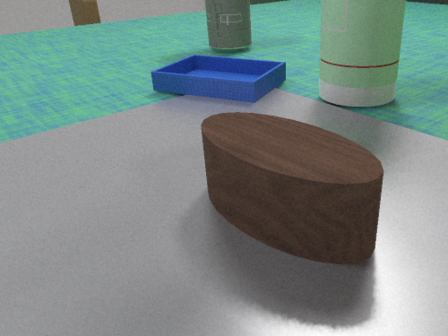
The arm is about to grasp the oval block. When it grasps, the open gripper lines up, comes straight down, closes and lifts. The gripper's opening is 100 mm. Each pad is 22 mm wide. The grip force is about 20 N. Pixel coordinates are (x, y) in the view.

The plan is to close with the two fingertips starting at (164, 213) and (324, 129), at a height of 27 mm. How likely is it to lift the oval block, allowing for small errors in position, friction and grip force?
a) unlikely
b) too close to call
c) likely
c
